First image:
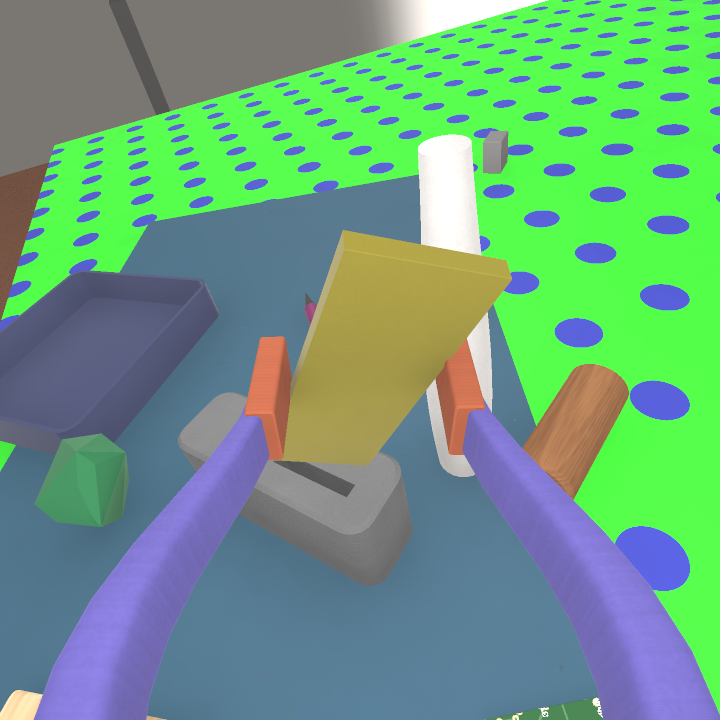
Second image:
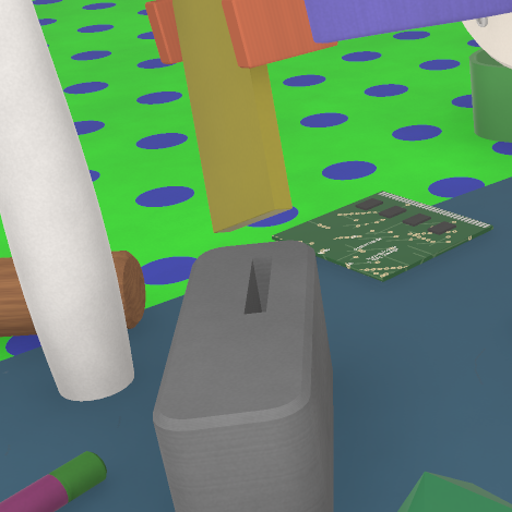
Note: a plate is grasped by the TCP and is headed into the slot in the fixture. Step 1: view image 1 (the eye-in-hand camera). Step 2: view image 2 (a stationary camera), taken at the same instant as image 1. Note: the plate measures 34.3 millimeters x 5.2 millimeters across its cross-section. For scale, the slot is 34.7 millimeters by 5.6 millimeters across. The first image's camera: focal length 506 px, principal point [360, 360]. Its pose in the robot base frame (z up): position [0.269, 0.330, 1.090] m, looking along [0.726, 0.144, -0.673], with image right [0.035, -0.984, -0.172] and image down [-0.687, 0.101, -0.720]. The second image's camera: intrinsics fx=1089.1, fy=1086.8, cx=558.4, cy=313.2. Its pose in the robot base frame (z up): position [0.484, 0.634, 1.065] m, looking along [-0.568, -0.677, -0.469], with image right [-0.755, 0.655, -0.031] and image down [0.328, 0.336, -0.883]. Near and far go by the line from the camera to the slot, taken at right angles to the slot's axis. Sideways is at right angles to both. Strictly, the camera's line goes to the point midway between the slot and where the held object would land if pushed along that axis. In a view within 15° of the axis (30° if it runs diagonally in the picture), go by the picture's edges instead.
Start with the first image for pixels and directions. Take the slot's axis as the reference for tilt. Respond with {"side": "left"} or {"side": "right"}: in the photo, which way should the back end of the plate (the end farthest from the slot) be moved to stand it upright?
{"side": "left"}
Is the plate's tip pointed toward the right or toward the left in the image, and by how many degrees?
Toward the left, 20°
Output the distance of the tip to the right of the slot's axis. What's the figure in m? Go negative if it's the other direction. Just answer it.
0.0044
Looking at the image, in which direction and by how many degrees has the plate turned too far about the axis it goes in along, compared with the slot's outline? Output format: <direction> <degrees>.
counterclockwise 37
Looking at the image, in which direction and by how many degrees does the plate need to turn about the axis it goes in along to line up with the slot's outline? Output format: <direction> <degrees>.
clockwise 37
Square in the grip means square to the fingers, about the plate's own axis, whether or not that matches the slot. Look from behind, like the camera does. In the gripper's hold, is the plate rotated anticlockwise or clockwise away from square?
It's rotated anticlockwise by 2 degrees.
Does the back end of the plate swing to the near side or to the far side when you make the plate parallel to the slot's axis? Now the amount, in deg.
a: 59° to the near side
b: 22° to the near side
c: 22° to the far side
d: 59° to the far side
c
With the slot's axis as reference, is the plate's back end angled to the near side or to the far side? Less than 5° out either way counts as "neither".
Near side
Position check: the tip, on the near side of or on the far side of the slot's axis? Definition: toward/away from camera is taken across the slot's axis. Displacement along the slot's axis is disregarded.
Near side
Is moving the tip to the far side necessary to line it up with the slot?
Yes
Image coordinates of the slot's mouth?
[312, 472]
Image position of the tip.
[319, 455]
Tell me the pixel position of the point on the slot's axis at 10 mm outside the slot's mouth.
[305, 456]
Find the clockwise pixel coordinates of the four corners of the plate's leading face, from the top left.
[269, 445], [366, 451], [367, 465], [268, 460]
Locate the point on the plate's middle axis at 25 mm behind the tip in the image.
[337, 423]
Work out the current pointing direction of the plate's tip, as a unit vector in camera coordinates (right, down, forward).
[-0.28, 0.54, 0.79]
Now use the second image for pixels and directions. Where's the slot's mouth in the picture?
[258, 283]
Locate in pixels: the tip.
[251, 221]
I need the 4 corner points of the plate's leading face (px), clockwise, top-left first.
[213, 233], [274, 209], [292, 208], [230, 231]
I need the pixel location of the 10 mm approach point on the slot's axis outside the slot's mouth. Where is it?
[252, 250]
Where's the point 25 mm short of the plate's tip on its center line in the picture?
[235, 130]
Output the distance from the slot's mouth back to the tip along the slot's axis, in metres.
0.0152
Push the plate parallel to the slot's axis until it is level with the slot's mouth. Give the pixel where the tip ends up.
[260, 272]
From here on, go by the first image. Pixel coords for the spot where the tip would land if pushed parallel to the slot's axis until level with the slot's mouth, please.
[328, 480]
